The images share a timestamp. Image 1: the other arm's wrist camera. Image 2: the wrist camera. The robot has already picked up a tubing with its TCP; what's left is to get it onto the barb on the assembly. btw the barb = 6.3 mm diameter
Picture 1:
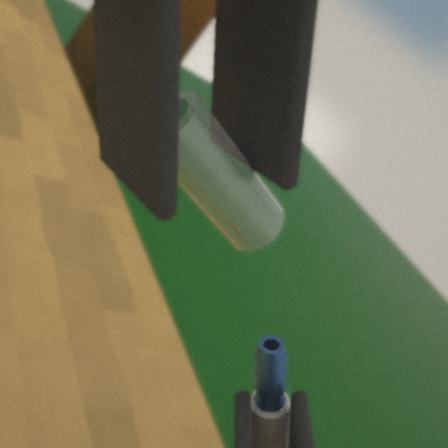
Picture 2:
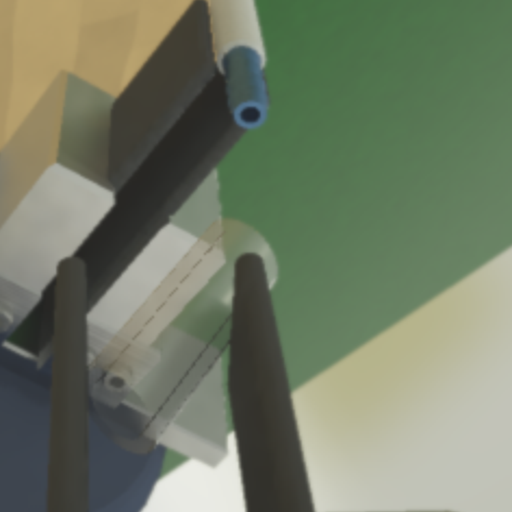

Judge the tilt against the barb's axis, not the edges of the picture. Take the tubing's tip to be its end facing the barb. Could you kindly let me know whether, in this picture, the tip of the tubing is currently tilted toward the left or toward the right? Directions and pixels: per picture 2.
The tip is tilted toward the right.

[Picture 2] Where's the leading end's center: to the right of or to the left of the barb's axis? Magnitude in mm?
left, 3.9 mm

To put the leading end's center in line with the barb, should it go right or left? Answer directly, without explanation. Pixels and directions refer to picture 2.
right

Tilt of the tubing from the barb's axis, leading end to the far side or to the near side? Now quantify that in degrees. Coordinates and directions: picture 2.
far side, 7°

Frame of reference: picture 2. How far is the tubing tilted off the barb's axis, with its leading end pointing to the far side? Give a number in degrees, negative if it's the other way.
+7
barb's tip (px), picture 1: [271, 344]
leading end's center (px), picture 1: [258, 226]
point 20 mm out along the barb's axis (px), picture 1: [274, 254]
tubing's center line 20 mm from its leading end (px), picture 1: [194, 148]
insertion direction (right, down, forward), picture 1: [0.00, 0.93, 0.36]
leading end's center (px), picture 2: [242, 252]
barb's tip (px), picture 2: [250, 114]
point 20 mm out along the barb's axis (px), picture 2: [266, 210]
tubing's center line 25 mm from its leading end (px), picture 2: [126, 398]
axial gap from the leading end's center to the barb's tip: 27.0 mm
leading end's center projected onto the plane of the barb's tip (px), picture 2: [224, 116]
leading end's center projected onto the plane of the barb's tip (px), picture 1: [256, 353]
